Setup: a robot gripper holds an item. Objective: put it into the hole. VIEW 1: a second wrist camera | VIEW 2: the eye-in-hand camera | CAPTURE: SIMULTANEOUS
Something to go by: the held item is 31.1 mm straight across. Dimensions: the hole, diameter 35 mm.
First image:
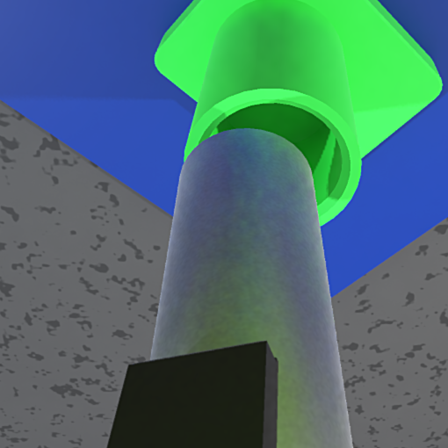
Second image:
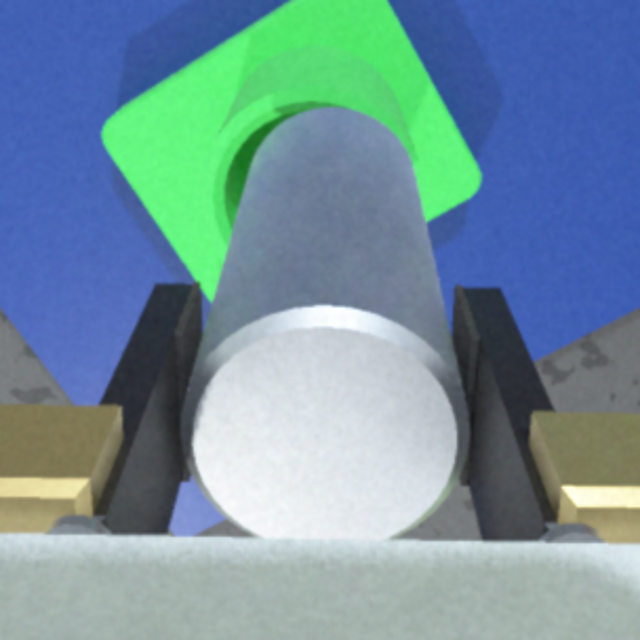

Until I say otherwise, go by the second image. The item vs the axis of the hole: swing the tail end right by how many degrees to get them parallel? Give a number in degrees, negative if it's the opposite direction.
0.7

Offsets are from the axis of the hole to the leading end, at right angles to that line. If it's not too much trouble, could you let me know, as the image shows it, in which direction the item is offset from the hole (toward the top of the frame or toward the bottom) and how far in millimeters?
Toward the top of the frame, 5.0 mm

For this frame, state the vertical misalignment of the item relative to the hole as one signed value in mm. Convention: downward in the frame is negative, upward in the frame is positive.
+5.0 mm

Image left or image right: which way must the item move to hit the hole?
Image left

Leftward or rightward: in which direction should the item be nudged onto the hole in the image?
Leftward

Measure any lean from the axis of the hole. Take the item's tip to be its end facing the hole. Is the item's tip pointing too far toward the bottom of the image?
No

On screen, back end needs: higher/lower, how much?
Higher, 3.2°

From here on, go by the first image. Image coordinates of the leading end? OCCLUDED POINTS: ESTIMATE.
(246, 182)

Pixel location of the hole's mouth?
(273, 169)

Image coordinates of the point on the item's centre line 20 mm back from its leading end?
(246, 237)

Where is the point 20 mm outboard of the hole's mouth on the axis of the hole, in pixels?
(270, 219)

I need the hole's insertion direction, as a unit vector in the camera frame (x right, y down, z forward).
[-0.01, -0.62, 0.78]

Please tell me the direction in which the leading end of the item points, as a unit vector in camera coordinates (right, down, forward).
[-0.07, -0.62, 0.78]

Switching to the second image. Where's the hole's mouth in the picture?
(312, 201)

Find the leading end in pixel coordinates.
(331, 188)

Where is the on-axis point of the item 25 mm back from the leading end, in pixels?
(330, 236)

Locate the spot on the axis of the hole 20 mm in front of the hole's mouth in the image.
(310, 231)

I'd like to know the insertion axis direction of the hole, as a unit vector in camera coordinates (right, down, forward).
[0.02, -0.38, 0.93]

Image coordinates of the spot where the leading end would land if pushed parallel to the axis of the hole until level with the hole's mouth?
(331, 176)

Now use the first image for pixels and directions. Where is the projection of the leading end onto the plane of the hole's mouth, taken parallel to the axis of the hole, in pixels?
(249, 161)
